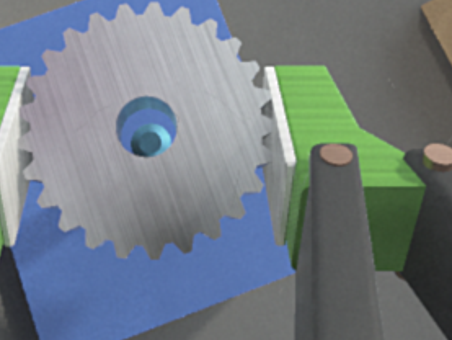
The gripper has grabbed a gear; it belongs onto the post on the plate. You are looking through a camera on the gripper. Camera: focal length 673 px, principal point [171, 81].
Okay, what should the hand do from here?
It's lined up and straight, so guide it straight on.
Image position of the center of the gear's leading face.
[148, 136]
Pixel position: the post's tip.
[150, 142]
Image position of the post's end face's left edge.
[139, 142]
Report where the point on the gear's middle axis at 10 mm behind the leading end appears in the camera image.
[147, 129]
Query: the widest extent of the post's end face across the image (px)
23 px
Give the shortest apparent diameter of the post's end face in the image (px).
22 px
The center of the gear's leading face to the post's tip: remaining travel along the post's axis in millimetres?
Unclear from nearly end-on: roughly 6 to 21 mm. A side view would settle it.
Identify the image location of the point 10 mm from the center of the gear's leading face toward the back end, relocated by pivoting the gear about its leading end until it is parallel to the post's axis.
[146, 129]
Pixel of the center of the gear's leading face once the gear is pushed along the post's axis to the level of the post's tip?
[150, 142]
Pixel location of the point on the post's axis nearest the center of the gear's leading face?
[148, 136]
